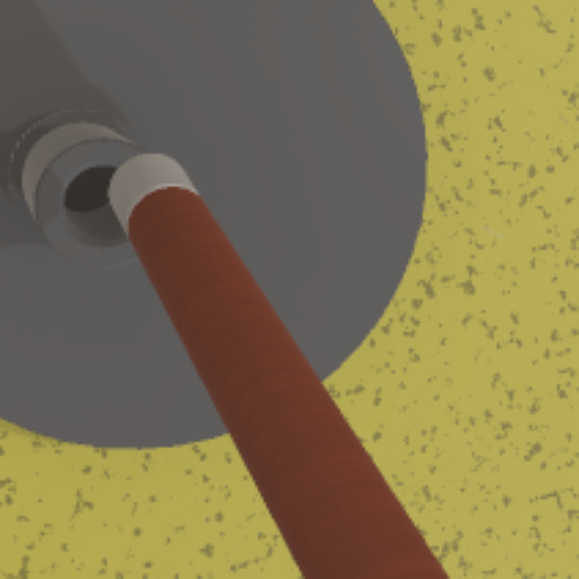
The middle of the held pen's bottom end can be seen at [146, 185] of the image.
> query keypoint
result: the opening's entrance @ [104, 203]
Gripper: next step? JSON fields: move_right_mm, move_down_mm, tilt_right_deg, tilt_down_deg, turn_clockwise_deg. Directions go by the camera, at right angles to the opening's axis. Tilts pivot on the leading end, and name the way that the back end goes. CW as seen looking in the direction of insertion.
{"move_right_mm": -3.7, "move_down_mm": 4.2, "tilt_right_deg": -5, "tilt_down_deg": -18, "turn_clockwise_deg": 0}
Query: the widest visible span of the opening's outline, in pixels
79 px
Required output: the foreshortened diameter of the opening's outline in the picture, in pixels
74 px
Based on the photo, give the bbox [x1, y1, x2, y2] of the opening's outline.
[64, 166, 143, 241]
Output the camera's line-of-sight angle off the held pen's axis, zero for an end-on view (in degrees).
27 deg
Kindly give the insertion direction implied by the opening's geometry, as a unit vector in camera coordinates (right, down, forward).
[-0.39, -0.10, 0.92]
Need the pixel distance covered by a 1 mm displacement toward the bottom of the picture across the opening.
7.1
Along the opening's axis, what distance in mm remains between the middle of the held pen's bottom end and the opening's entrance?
Unclear from nearly end-on: about 0 to 20 mm. A look from the side would settle it.
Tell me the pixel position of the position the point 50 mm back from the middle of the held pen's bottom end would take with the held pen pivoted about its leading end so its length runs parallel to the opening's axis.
[216, 242]
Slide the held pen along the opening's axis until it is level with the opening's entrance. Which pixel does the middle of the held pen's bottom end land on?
[130, 173]
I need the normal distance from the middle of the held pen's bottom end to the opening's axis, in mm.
5.6 mm
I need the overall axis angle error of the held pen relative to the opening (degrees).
18 deg
